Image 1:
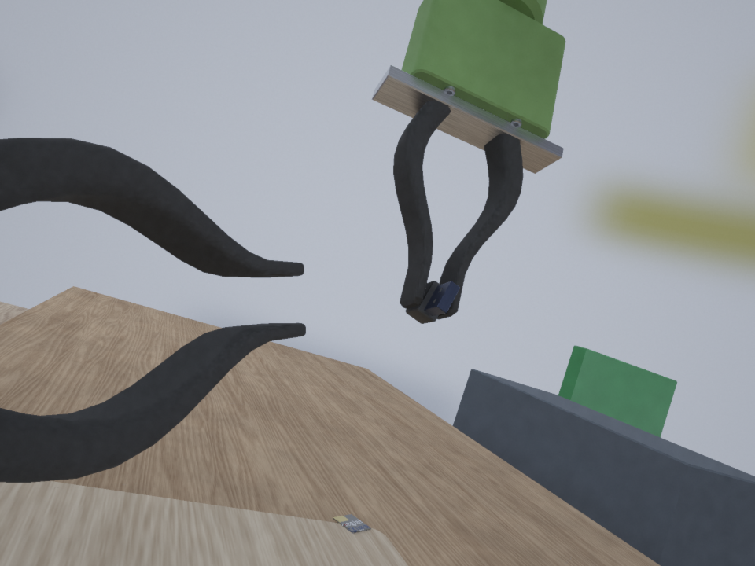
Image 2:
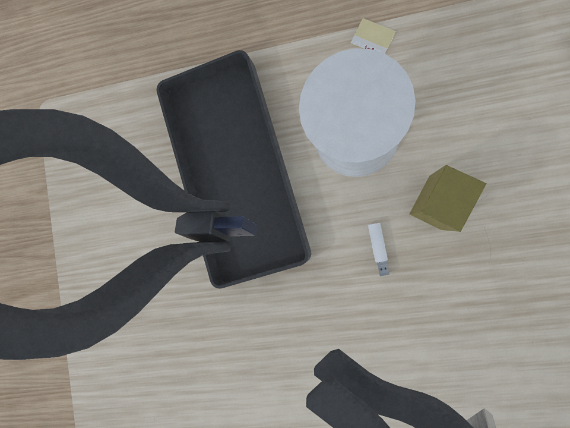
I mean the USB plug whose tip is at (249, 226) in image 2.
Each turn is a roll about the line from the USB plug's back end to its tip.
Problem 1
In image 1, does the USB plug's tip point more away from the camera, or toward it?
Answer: toward
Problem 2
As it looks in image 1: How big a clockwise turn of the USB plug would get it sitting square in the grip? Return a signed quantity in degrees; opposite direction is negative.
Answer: -16
